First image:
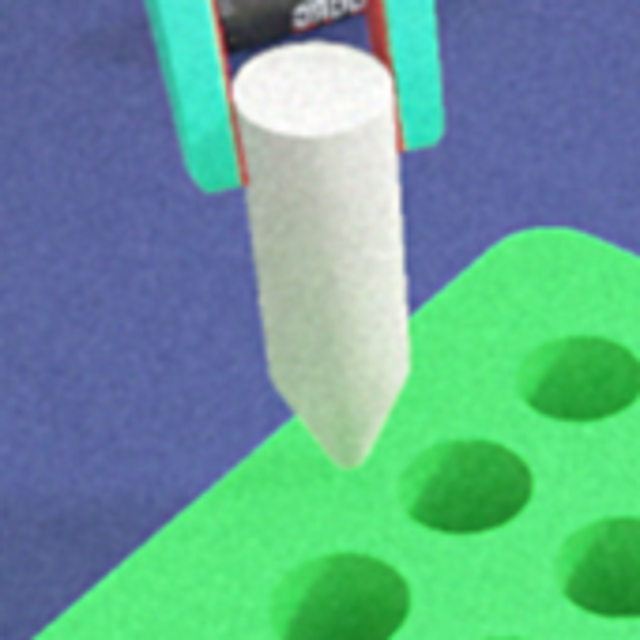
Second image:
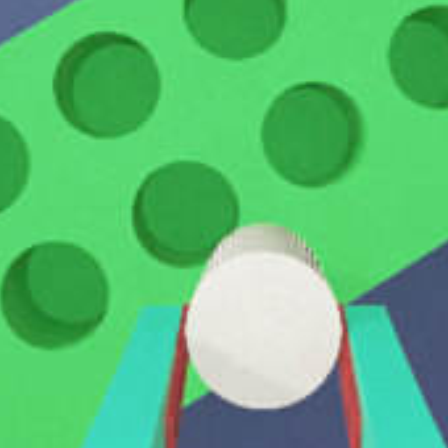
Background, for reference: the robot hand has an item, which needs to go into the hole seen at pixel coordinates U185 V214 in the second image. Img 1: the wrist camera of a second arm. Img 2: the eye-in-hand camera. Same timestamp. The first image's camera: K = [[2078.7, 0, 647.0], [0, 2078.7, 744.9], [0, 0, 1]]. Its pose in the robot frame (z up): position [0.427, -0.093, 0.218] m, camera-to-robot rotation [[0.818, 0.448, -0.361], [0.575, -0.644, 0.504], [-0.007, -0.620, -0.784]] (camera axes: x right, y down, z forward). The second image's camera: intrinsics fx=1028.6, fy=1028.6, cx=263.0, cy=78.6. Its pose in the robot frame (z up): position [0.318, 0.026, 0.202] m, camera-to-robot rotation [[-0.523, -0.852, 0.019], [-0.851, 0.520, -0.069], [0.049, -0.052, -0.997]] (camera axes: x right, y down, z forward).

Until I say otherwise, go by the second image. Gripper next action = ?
Swing the item's rear end 3° right, pivoting on its leading end. Shift the item 11.4 mm left and 7.8 mm up in the image. Then slide it straight in.
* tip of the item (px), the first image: (348, 457)
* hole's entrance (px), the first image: (465, 485)
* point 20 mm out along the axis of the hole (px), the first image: (451, 352)
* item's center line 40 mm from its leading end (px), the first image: (320, 164)
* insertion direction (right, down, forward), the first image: [0.01, 0.62, 0.78]
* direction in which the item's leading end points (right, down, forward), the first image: [-0.04, 0.63, 0.78]
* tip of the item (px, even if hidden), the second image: (263, 268)
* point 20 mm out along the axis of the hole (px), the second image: (181, 226)
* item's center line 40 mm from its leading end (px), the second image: (263, 315)
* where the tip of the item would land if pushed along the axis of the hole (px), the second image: (262, 266)
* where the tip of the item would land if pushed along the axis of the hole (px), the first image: (350, 470)
